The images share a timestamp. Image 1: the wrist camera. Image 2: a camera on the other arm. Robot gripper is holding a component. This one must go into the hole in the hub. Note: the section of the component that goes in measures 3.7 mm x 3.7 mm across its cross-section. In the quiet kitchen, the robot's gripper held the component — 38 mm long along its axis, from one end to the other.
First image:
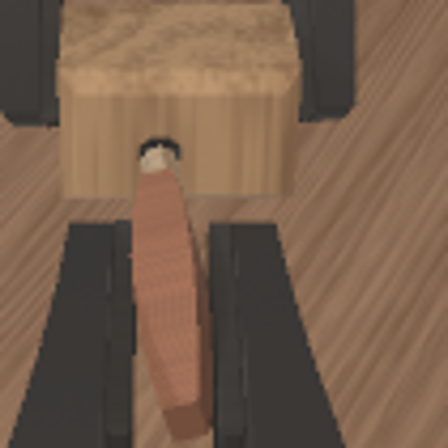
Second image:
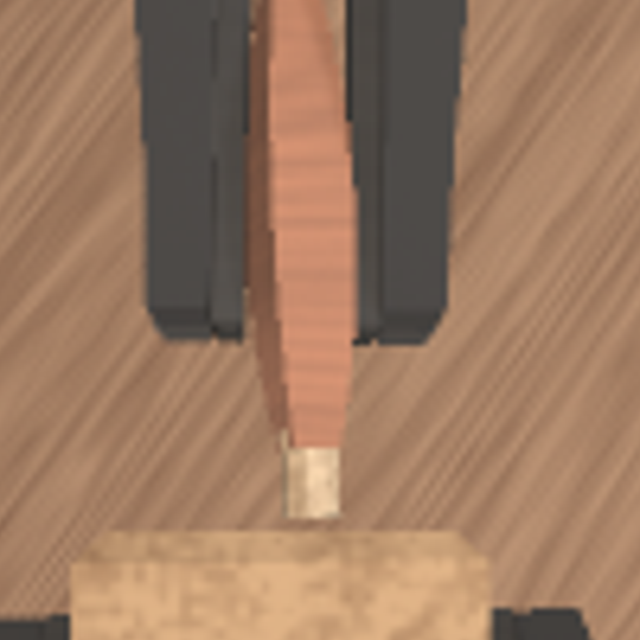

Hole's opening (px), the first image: [160, 153]
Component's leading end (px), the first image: [159, 160]
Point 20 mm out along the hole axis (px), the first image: [164, 275]
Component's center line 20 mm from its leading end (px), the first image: [171, 283]
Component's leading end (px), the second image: [312, 518]
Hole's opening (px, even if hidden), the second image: [310, 535]
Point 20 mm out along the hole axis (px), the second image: [307, 246]
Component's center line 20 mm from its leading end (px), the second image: [298, 230]
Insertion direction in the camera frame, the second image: [0.01, 0.98, -0.22]
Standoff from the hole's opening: 1.2 mm
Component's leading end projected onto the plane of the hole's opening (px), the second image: [312, 535]
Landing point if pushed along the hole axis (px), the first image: [159, 153]
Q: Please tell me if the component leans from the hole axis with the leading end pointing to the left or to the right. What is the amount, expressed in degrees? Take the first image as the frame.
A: 2° left
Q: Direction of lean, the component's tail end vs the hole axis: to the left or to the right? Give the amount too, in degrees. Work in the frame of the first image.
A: 2° right
